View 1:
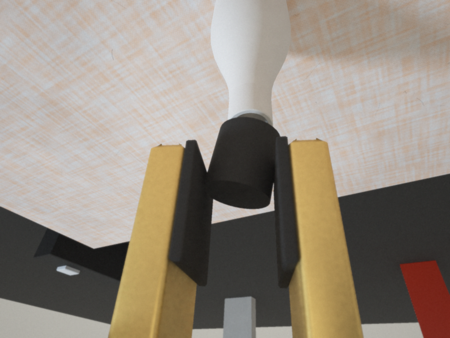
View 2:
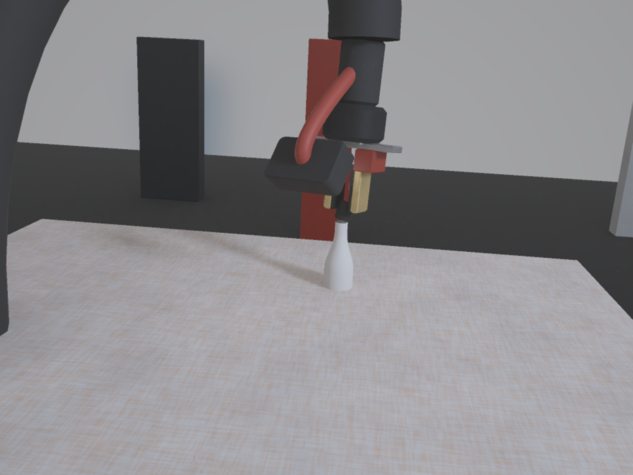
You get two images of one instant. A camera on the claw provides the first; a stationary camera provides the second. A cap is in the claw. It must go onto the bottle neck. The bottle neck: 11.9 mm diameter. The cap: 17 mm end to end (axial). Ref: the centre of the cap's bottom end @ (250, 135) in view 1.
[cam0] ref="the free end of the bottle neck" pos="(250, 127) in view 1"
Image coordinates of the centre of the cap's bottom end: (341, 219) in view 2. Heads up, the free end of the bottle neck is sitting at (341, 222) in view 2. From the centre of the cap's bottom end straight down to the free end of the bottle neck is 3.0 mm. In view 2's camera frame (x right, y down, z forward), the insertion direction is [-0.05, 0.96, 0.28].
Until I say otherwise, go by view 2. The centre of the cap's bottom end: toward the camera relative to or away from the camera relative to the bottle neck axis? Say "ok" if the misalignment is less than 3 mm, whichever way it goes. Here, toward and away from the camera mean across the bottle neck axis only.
ok
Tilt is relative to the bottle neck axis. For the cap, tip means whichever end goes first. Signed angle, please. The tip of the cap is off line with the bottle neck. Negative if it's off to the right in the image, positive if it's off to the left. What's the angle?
14°
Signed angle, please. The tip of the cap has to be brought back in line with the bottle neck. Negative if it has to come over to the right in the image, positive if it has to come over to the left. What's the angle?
-14°
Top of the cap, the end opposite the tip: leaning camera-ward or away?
Away
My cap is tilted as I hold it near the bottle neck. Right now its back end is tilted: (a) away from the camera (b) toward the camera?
a
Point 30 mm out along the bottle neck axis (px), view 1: (249, 235)
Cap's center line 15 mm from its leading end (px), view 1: (237, 189)
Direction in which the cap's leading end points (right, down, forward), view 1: [0.23, -0.87, 0.44]
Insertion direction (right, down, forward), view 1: [0.05, -0.79, 0.61]
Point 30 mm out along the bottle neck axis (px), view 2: (343, 191)
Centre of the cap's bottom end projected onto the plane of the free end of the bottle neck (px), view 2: (341, 222)
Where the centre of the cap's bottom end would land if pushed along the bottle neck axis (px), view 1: (250, 127)
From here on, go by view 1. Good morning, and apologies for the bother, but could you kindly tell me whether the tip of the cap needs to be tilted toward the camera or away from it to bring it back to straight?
Away
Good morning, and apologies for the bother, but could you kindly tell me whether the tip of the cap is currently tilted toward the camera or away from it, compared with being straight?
Toward
